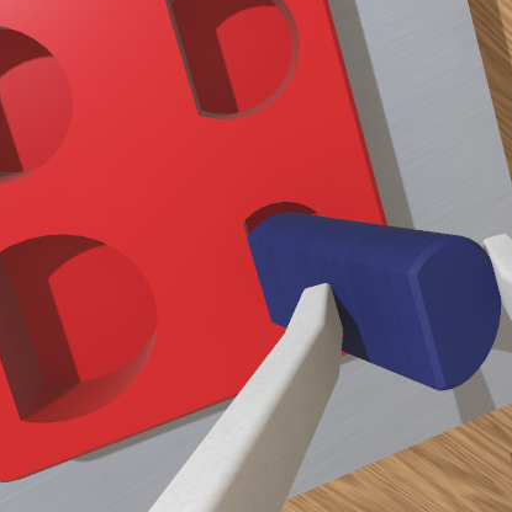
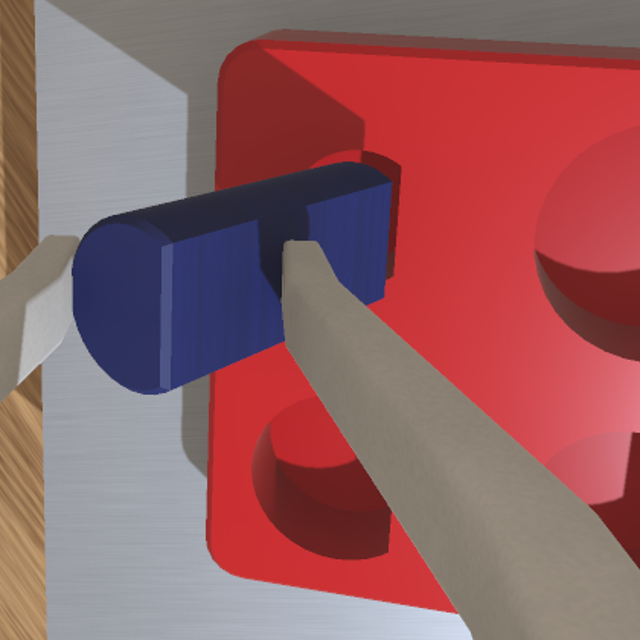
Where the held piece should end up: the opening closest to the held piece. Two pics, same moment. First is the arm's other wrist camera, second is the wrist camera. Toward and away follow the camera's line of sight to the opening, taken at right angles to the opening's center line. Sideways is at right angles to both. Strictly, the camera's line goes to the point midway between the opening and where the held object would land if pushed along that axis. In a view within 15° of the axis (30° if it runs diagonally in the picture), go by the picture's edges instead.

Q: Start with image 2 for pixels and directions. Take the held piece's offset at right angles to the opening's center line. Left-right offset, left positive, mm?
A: -1.0 mm

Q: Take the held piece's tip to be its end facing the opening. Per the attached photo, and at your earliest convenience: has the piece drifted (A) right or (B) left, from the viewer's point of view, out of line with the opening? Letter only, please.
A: A

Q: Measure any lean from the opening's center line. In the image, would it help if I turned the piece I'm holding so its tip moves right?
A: No

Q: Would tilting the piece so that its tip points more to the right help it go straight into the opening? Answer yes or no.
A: no

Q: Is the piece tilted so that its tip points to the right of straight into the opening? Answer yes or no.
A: yes
